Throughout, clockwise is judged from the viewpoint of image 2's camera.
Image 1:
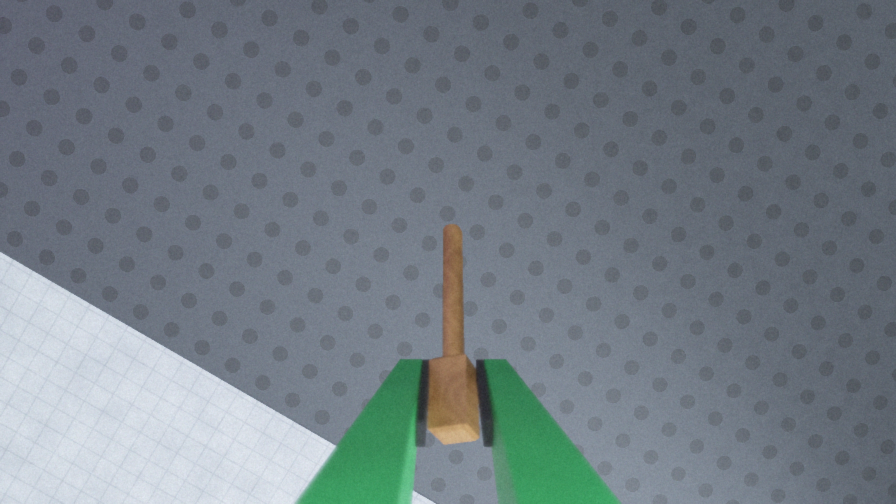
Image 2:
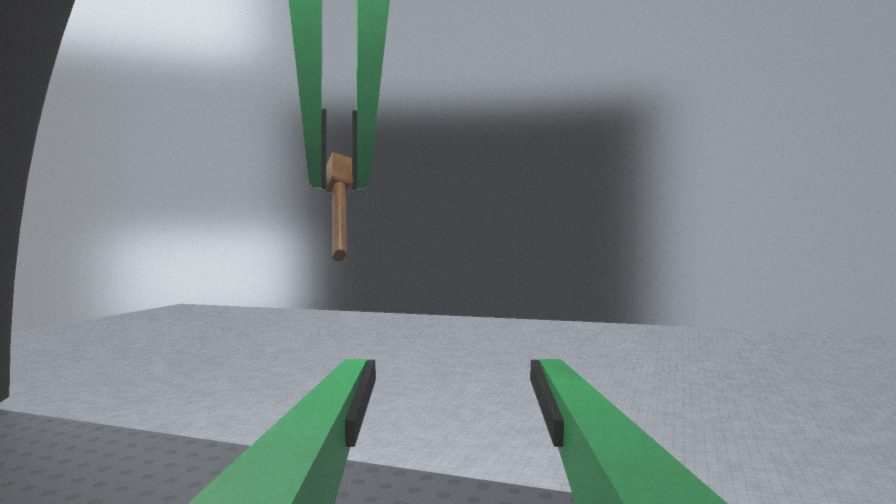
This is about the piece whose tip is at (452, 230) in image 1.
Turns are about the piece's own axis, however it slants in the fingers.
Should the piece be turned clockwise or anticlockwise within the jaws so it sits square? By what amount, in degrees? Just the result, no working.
Anticlockwise, 20°

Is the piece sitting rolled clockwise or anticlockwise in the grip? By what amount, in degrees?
Clockwise, 20°
